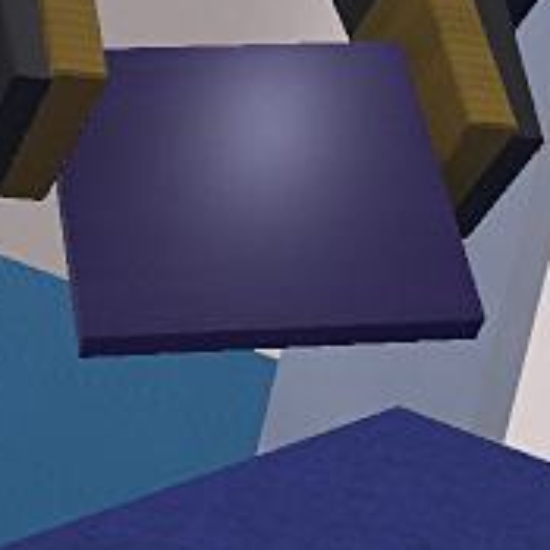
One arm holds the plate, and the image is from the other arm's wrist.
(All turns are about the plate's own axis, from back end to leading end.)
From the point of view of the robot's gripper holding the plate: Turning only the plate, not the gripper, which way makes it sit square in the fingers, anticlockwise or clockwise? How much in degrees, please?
anticlockwise, 13.1 degrees
